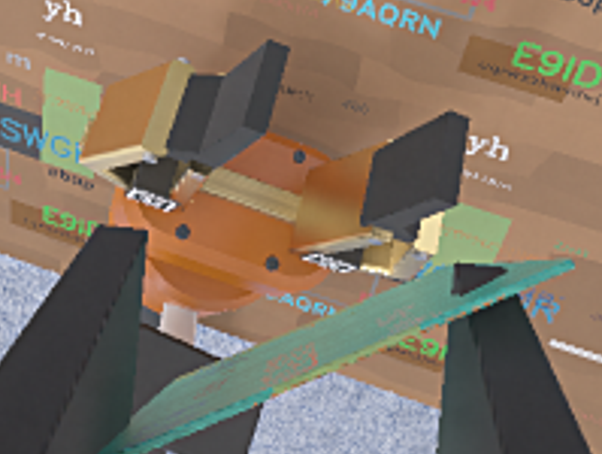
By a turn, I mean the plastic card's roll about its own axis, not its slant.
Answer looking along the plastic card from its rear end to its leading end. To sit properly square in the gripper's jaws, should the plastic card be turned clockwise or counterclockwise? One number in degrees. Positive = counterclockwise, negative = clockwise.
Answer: -25.4
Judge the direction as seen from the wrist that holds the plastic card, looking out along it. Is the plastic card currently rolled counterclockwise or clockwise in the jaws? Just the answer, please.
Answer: counterclockwise
